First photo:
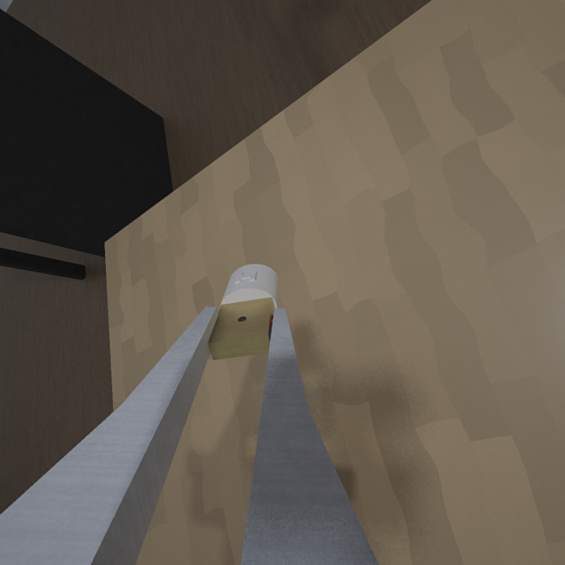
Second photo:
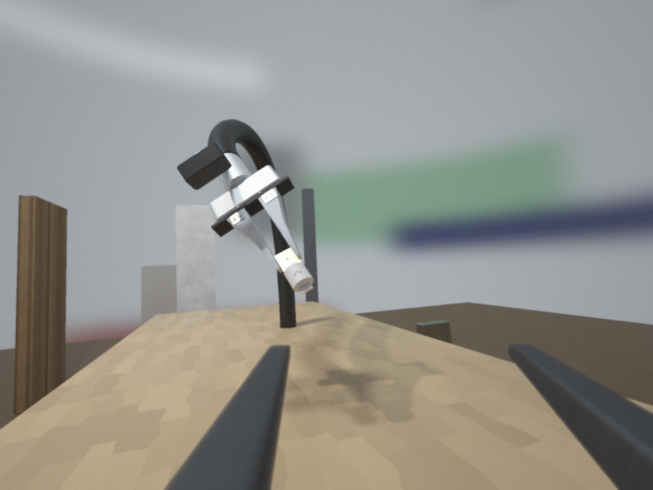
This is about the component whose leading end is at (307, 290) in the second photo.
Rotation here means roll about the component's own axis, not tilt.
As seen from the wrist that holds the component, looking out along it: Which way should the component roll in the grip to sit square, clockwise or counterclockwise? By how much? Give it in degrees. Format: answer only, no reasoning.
Clockwise, 11 degrees
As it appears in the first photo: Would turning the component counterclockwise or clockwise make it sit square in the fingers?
Clockwise
